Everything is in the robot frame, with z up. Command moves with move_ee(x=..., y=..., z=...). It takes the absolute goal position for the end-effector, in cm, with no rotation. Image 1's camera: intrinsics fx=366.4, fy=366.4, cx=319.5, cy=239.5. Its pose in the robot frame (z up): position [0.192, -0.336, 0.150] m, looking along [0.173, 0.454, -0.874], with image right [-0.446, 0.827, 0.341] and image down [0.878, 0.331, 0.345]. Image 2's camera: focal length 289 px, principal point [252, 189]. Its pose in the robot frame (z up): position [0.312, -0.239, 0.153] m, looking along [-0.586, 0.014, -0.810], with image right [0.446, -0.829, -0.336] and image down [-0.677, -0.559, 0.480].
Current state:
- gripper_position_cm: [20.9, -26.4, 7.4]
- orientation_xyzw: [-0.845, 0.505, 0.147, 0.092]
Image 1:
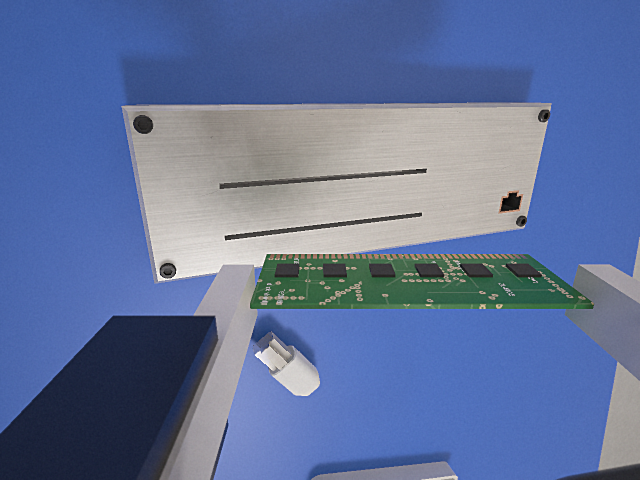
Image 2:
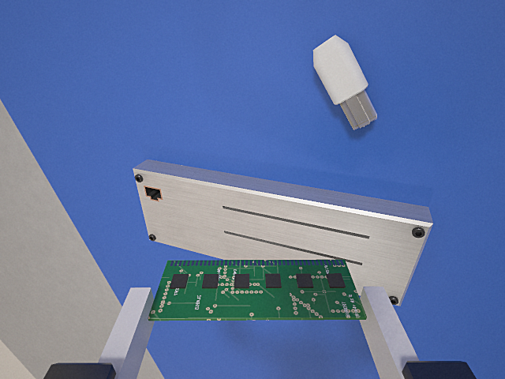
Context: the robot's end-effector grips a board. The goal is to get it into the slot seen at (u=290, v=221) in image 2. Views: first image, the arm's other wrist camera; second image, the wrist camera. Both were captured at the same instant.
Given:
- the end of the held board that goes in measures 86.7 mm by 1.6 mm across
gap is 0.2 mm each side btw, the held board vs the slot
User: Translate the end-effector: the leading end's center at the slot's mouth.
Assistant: move_ee(x=21.3, y=-27.1, z=3.7)
